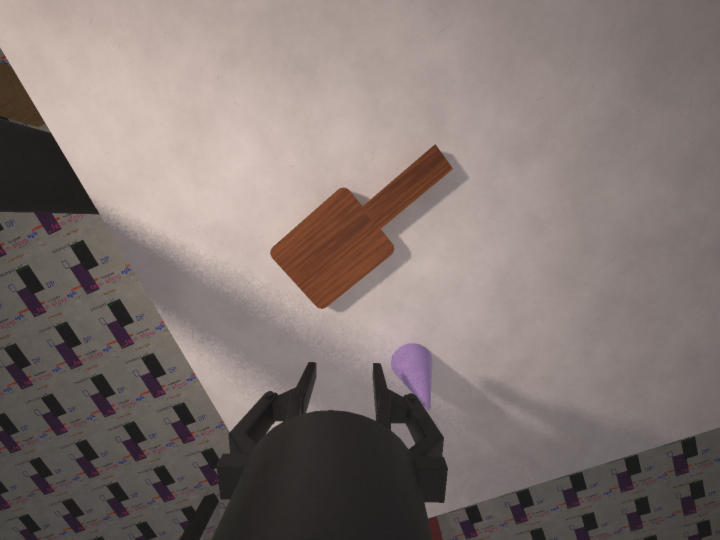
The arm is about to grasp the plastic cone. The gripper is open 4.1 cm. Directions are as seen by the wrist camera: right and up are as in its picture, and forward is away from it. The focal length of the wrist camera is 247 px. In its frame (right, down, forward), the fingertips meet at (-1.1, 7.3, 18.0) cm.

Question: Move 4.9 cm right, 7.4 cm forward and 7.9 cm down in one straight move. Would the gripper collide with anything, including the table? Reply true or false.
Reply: false

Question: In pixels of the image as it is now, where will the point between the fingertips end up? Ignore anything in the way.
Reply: (397, 417)

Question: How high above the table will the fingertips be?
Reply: 2.1 cm
